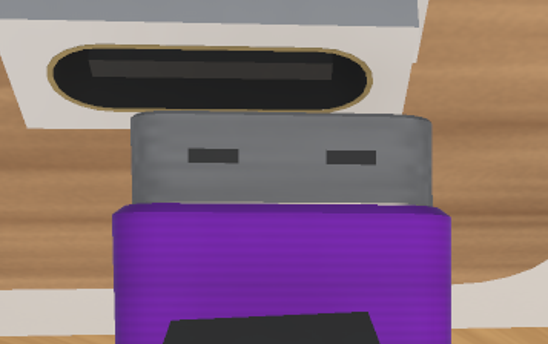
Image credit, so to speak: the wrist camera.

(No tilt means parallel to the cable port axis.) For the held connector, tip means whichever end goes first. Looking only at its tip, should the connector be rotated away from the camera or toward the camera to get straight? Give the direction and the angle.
Away from the camera, 22°
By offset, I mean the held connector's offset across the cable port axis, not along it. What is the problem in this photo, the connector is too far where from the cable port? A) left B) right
B
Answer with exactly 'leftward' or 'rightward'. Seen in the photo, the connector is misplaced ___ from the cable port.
rightward
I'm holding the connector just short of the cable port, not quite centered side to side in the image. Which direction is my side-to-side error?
Rightward.
